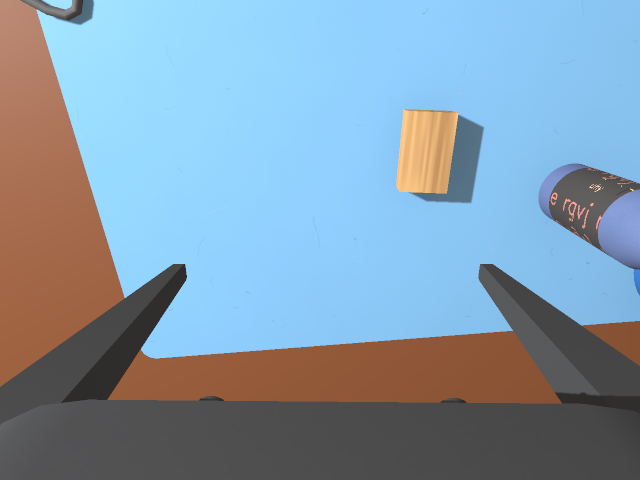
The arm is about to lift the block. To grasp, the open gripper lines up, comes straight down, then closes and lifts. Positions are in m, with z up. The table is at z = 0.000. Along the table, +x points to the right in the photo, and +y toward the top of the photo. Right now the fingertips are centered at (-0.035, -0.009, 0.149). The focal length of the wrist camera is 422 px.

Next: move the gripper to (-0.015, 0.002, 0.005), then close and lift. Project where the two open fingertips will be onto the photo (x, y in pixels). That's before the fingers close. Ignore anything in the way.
(284, 162) and (438, 161)

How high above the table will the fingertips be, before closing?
0.005 m

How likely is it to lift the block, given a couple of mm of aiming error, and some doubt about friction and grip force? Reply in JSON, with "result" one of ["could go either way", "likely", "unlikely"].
{"result": "unlikely"}
